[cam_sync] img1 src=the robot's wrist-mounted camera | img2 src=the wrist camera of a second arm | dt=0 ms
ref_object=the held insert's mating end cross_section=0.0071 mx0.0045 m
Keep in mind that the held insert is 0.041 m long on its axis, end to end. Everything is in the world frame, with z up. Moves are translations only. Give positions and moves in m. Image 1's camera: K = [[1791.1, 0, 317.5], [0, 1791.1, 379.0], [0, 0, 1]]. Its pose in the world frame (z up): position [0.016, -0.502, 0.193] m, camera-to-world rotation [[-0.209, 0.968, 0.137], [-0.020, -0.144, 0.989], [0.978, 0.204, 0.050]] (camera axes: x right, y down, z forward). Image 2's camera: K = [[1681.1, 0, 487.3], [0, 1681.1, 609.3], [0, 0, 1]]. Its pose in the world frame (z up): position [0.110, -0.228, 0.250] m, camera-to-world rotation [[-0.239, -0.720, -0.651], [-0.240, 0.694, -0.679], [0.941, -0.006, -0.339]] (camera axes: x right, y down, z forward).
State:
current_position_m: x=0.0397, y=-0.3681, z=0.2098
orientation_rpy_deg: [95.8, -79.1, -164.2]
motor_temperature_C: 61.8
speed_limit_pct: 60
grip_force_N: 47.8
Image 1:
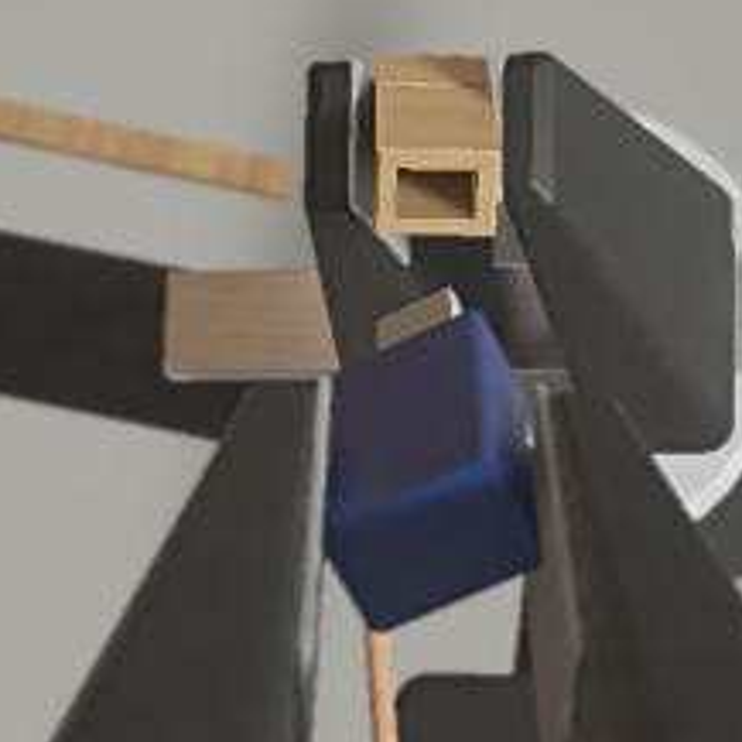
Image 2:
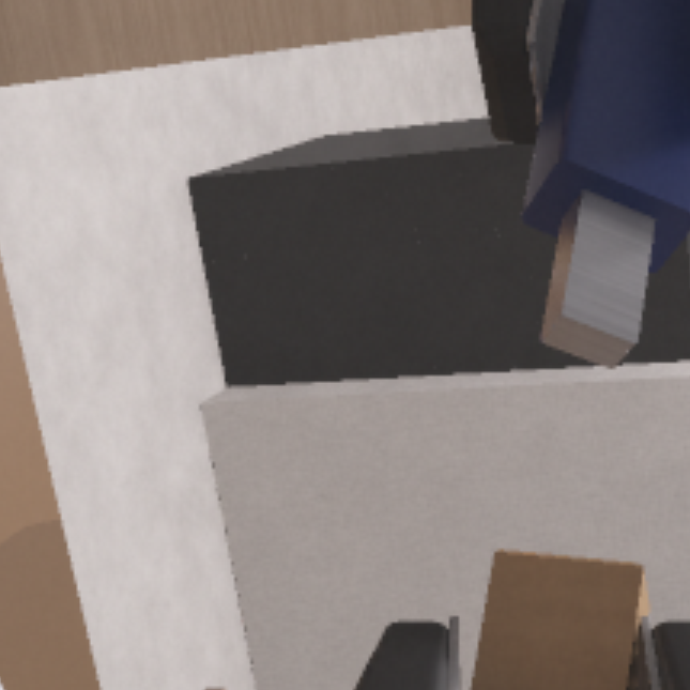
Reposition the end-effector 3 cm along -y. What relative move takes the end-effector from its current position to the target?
x=0.0000, y=-0.0300, z=0.0000
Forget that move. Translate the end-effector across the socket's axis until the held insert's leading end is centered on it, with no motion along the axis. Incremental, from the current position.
x=-0.0025, y=-0.0011, z=0.0010
